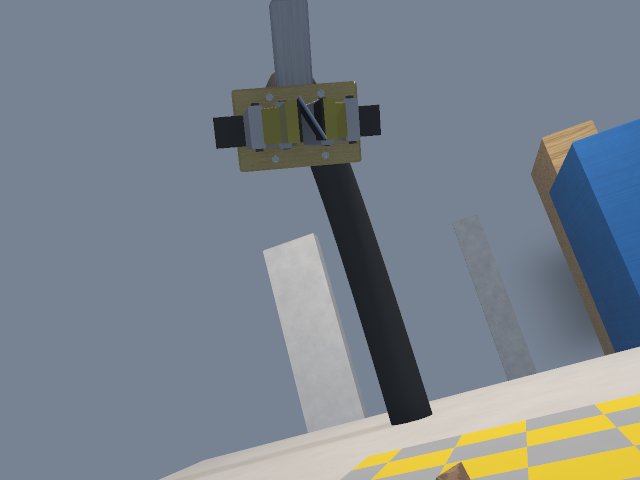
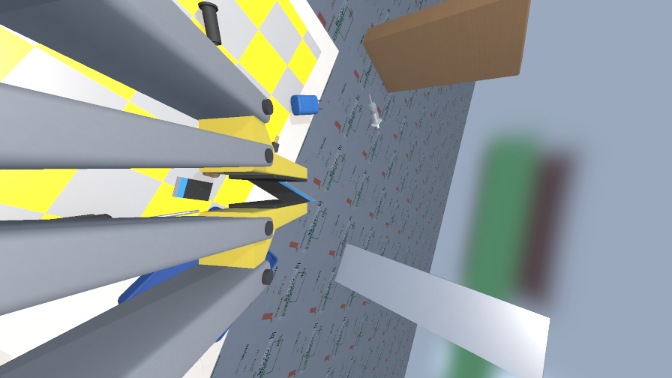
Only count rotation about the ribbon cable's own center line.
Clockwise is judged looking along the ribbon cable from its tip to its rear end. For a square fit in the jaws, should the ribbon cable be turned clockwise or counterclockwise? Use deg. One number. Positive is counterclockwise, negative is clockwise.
-28.9

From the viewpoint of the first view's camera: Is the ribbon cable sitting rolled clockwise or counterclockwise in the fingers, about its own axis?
counterclockwise

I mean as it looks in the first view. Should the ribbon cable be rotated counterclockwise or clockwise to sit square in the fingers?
clockwise
